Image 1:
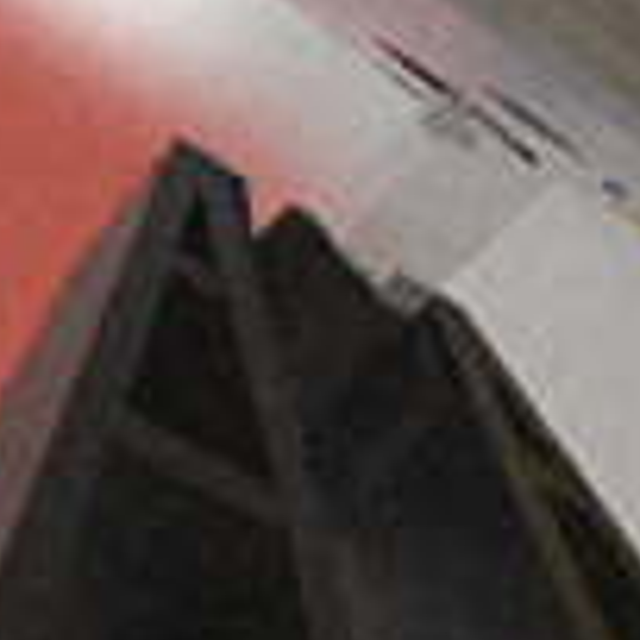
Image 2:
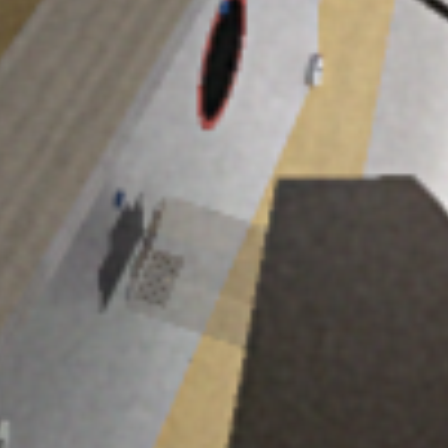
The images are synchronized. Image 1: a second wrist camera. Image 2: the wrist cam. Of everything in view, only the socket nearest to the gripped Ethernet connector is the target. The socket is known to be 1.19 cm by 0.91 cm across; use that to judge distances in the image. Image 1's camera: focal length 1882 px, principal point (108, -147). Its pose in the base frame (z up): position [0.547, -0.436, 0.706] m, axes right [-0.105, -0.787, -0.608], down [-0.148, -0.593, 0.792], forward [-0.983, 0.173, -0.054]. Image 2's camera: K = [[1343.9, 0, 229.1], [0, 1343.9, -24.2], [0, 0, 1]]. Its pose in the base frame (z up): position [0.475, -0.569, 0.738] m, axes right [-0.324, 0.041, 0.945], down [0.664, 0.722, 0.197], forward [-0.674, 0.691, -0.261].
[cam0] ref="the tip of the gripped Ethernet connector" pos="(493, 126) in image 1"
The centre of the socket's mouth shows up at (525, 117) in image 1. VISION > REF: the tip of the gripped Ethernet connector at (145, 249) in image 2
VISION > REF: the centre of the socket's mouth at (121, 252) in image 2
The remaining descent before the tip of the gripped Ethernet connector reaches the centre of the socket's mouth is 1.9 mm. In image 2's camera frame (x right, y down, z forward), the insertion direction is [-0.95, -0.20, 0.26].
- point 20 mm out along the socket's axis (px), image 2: (299, 300)
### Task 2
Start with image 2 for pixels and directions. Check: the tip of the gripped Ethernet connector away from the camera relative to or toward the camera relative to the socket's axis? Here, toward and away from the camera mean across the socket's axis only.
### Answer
away
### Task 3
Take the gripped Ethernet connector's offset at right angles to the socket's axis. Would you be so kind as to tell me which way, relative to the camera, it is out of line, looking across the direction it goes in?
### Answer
Away from the camera
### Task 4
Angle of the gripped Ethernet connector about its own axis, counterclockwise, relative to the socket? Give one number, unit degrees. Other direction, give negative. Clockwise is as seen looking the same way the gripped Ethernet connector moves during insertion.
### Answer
-8
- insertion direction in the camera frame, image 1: [0.61, -0.79, 0.05]
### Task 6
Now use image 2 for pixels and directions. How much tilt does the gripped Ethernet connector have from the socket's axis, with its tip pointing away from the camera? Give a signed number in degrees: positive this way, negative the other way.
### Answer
-9
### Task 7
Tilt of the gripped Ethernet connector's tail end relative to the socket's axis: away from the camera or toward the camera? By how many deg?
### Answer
9° away
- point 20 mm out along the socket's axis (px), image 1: (365, 331)
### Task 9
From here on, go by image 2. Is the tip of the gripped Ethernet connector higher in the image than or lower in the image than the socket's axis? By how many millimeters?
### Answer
0.9 mm higher
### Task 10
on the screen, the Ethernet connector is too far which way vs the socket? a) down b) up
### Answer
b
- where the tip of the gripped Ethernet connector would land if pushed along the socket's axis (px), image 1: (507, 106)
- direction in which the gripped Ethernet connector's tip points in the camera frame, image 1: [0.73, -0.69, 0.00]
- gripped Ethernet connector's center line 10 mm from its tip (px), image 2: (232, 279)
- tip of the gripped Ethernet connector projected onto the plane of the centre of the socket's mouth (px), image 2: (129, 245)
